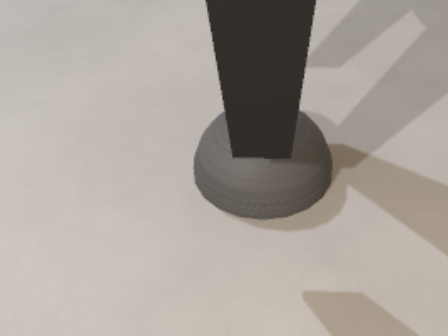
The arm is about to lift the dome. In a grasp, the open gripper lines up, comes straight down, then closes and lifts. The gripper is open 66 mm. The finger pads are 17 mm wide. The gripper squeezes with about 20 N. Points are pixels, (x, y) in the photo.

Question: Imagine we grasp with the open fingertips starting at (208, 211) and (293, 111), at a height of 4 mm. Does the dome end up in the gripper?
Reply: Yes.
